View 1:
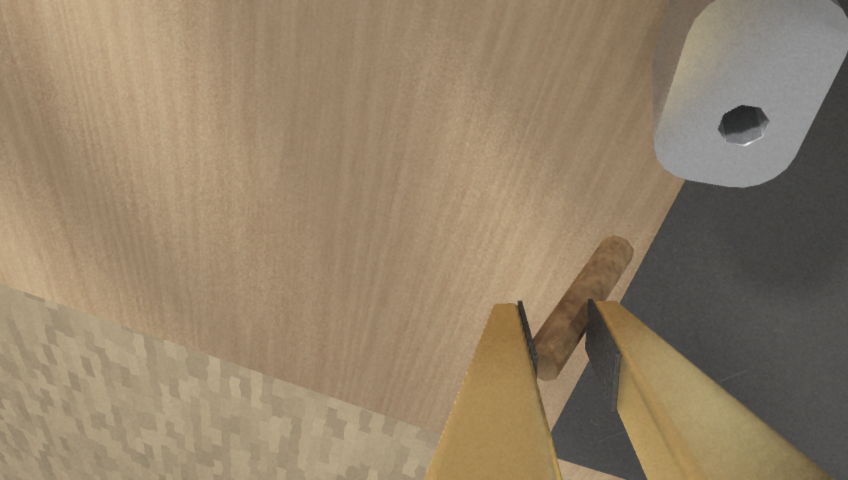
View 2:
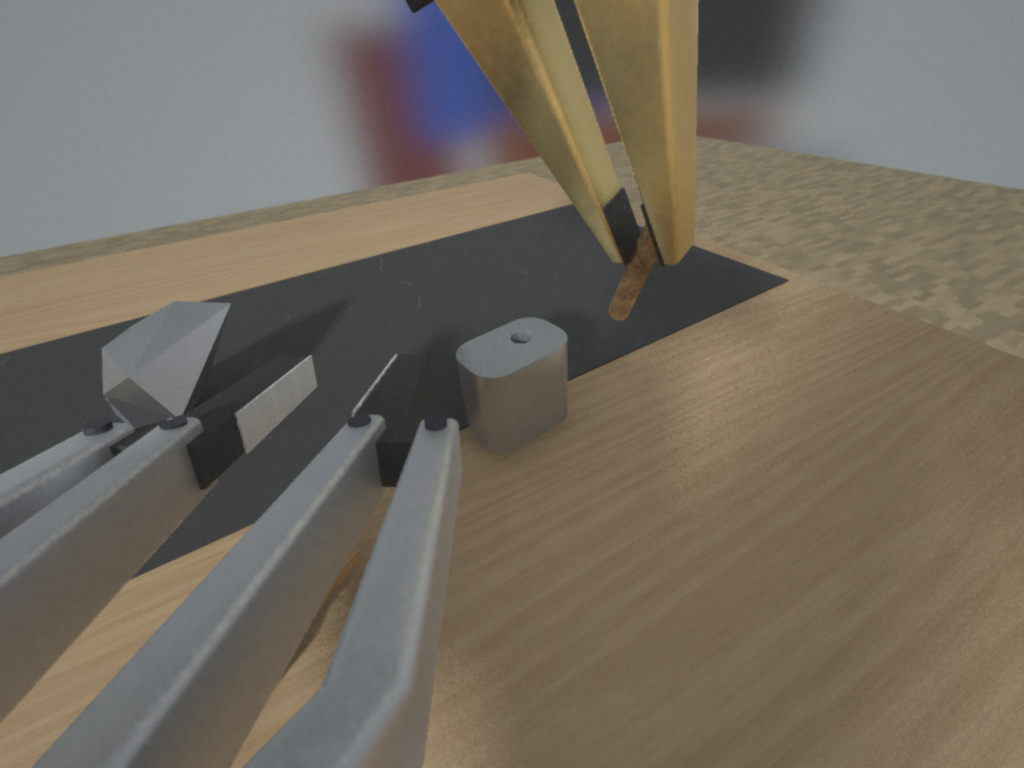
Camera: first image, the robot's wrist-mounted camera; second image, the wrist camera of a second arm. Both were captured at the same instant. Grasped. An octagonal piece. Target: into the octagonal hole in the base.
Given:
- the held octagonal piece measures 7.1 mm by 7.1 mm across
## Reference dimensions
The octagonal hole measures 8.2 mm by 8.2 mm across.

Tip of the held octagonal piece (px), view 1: (617, 249)
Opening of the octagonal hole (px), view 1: (743, 125)
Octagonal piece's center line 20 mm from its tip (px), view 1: (581, 303)
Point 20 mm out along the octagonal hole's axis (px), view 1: (756, 186)
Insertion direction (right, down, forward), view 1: [0.24, -0.64, 0.73]
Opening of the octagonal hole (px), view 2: (521, 337)
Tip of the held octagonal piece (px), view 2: (617, 313)
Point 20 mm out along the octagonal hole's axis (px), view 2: (517, 286)
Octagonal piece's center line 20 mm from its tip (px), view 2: (637, 271)
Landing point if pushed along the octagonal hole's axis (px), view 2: (617, 319)
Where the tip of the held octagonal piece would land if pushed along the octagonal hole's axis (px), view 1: (618, 241)
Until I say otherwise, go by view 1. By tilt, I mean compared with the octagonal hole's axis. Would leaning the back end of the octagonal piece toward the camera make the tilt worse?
Yes
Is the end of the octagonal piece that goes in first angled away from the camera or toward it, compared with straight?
away
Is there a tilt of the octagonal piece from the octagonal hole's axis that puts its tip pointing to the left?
No
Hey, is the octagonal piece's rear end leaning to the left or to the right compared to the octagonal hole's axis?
Left
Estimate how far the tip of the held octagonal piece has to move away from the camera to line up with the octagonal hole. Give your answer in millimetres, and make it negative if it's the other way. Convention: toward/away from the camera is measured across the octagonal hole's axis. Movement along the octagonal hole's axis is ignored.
-26.6
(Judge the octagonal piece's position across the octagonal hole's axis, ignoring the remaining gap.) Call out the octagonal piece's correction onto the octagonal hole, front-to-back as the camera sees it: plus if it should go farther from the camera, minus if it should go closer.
-26.6 mm
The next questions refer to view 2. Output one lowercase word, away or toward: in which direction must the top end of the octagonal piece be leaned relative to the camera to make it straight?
away
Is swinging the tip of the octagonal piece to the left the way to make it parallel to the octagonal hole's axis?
No
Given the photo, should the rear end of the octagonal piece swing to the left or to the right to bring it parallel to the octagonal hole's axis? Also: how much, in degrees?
13.9° left
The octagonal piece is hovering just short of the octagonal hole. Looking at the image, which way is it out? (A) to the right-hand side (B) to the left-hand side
A
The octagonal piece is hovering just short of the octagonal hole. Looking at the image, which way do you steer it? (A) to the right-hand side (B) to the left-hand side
B
